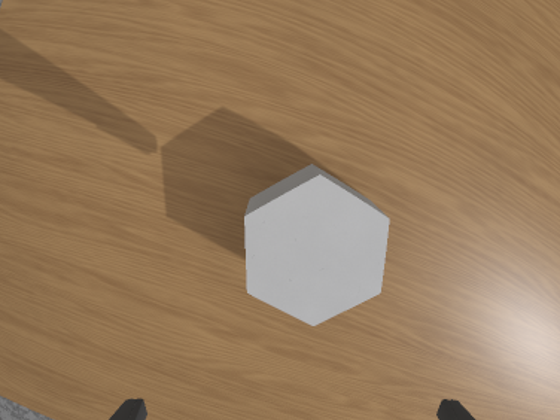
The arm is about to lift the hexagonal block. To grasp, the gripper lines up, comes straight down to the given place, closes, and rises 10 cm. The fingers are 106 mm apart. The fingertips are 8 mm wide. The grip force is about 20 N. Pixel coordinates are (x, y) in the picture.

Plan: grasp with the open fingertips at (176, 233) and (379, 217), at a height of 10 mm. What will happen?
It's held firmly, and lifts cleanly.
